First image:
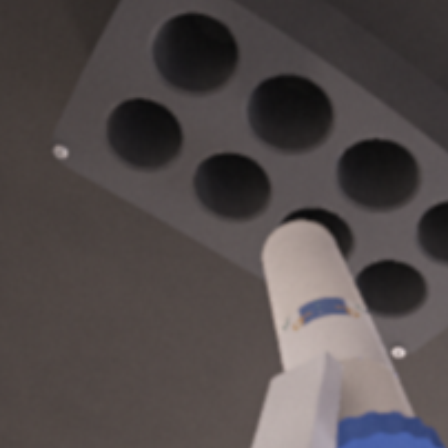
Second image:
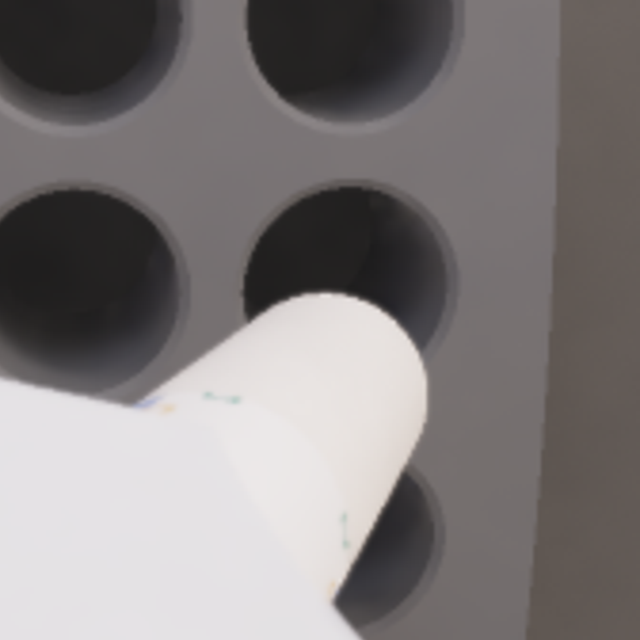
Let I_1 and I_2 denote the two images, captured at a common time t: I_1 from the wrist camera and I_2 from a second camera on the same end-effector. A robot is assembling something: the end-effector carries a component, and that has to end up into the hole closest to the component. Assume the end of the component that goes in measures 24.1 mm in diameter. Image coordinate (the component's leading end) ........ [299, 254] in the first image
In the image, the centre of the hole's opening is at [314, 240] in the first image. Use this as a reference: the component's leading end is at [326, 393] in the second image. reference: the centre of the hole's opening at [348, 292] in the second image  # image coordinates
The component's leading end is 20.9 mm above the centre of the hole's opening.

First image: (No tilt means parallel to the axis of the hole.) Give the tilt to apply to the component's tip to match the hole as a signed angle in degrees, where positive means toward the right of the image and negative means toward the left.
+12°
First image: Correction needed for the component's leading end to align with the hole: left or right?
right
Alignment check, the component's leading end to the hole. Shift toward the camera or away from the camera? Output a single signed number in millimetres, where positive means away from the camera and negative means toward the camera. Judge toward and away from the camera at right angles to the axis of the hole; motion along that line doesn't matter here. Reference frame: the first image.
+9.1
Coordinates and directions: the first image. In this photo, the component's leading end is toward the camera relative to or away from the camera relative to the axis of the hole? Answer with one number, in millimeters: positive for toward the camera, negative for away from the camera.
+9.1
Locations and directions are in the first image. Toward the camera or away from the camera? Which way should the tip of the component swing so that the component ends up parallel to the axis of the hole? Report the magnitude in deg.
toward, 17 degrees
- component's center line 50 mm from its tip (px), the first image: [324, 330]
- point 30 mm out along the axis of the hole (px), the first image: [303, 295]
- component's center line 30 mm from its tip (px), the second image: [270, 457]
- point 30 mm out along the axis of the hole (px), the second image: [399, 348]
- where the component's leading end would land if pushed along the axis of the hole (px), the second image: [298, 350]
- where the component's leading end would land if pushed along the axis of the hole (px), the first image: [307, 218]
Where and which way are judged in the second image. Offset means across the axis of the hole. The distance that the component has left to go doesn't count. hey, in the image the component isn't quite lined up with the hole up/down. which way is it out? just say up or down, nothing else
down
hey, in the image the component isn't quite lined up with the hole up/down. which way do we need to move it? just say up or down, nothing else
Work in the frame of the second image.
up
